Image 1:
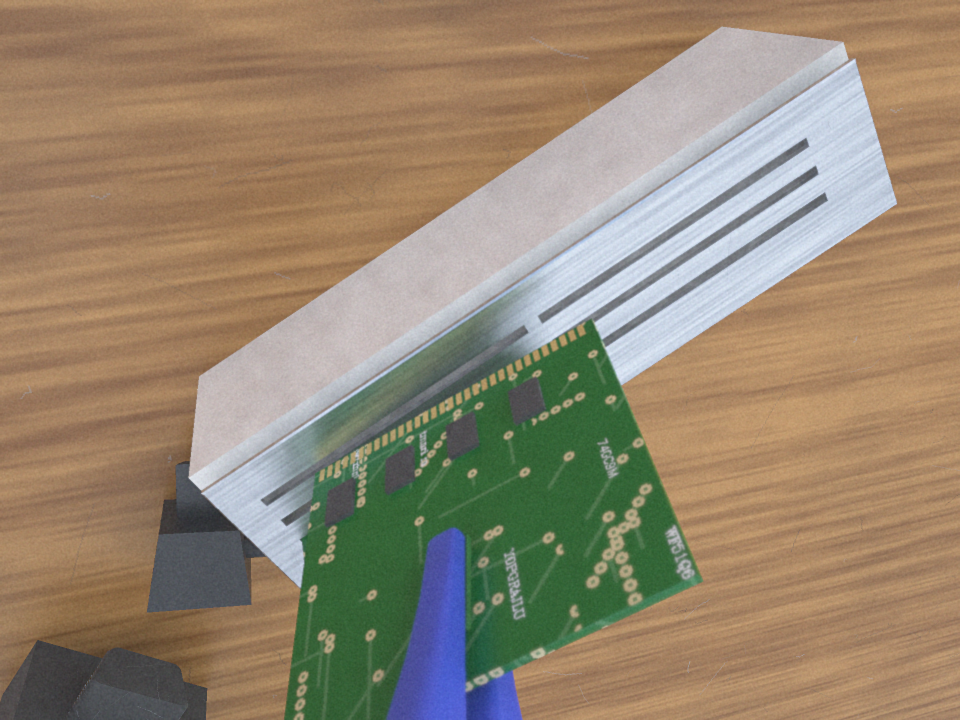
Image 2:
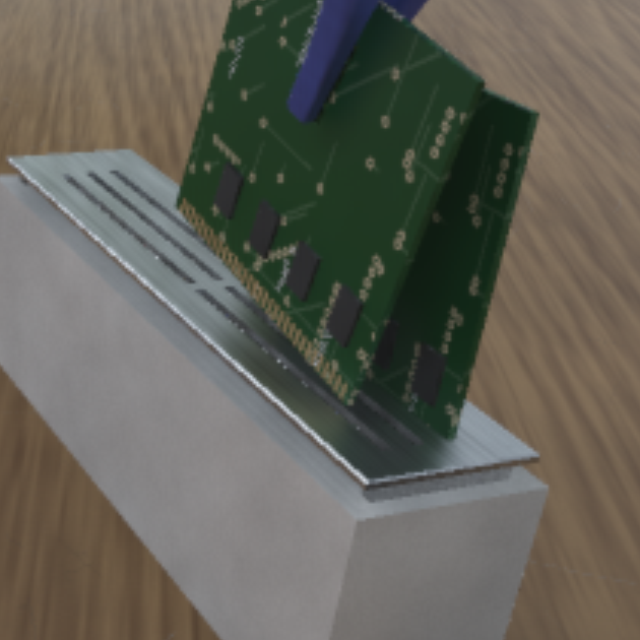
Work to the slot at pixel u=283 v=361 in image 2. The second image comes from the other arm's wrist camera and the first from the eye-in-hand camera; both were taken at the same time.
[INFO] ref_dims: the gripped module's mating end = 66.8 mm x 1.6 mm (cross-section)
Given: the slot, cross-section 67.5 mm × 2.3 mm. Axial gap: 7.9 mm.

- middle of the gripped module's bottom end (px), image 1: [449, 401]
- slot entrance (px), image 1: [394, 416]
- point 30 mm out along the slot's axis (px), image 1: [421, 496]
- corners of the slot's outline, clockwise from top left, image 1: [262, 498], [521, 326], [526, 334], [269, 505]
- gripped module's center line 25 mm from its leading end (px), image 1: [457, 481]
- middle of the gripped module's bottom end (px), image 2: [256, 298]
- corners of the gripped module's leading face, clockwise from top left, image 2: [177, 210], [183, 209], [349, 401], [341, 402]
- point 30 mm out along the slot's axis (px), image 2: [311, 218]
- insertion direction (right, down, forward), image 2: [-0.06, 0.89, 0.45]
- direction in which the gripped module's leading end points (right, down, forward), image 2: [-0.14, 0.78, 0.61]
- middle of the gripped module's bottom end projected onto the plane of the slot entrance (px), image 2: [250, 334]
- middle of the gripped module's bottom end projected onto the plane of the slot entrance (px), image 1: [441, 383]

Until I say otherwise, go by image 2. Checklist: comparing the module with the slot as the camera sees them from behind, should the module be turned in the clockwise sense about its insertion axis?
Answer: Yes

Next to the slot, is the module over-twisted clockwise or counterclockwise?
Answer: counterclockwise

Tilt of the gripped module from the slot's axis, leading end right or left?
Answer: left

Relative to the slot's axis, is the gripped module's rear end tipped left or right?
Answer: right

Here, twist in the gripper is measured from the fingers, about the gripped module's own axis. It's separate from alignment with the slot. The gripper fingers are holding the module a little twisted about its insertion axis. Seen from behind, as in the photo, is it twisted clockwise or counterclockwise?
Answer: Clockwise

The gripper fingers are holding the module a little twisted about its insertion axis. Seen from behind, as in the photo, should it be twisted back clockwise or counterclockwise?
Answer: Counterclockwise

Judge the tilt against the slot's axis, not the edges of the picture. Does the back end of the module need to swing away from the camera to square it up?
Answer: Yes

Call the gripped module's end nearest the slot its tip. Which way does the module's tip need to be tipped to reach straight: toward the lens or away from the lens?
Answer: Toward the lens, by 9°.

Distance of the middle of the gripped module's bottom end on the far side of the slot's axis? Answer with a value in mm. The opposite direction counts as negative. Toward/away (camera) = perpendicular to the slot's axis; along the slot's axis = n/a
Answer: +9.7
